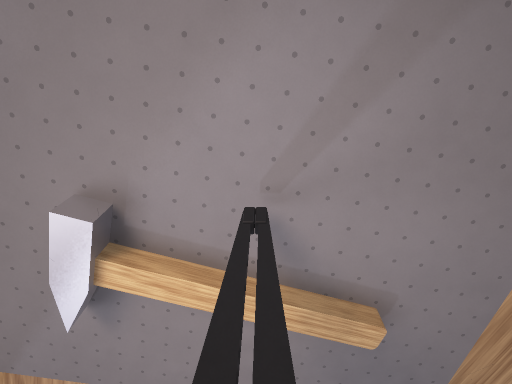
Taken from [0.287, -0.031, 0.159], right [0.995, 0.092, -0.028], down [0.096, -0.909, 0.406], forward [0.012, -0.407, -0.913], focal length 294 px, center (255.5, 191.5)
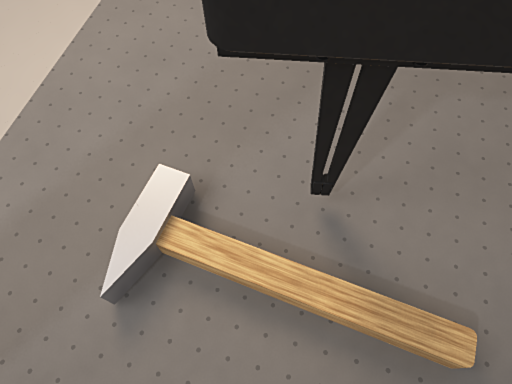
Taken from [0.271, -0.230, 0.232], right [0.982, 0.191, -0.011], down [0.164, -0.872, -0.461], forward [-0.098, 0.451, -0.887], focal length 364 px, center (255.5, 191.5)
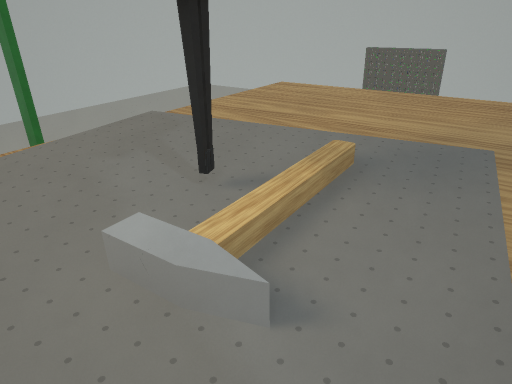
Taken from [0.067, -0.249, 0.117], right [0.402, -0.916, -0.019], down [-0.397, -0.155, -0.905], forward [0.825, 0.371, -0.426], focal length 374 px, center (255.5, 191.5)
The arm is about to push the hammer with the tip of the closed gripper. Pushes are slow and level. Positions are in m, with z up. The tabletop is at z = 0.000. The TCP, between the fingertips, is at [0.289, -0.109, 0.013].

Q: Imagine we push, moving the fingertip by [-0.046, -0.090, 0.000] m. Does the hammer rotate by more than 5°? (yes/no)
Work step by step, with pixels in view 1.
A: The push goes from [255, 212] to [176, 322].
In view 1, it goes mostly down.
The center of mass is at [102, 262].
The push's line passes right of the center of mass.
Pushing down, right of the center of mass, turns it clockwise.
Answer: yes

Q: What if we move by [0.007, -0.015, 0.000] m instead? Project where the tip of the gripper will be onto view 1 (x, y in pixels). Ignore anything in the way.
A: [264, 237]

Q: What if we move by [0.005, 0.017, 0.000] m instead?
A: [266, 186]
